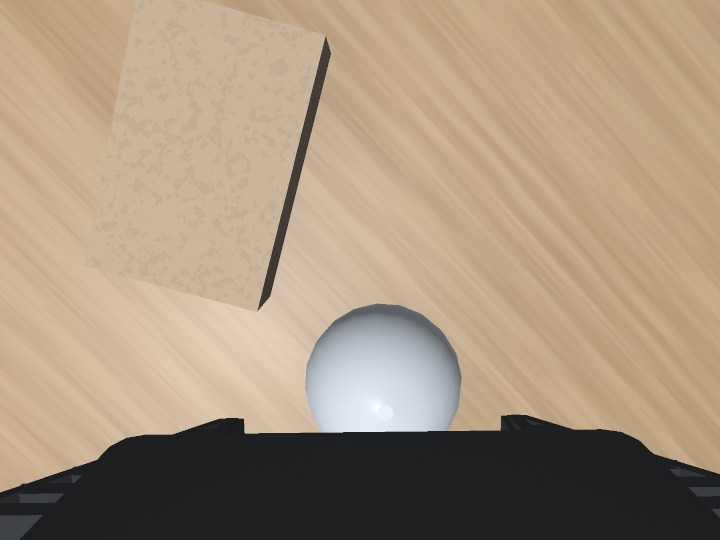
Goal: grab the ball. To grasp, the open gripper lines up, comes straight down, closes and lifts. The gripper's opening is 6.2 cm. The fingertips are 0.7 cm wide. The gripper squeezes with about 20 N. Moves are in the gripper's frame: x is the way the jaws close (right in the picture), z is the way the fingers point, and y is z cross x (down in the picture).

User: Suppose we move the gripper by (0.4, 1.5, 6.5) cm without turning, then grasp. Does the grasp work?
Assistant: Yes

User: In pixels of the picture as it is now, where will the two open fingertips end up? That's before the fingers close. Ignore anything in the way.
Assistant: (296, 392) and (468, 390)

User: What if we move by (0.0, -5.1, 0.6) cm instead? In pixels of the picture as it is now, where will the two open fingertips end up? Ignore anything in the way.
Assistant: (239, 222) and (499, 217)

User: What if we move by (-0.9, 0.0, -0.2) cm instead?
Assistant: (207, 435) and (466, 432)
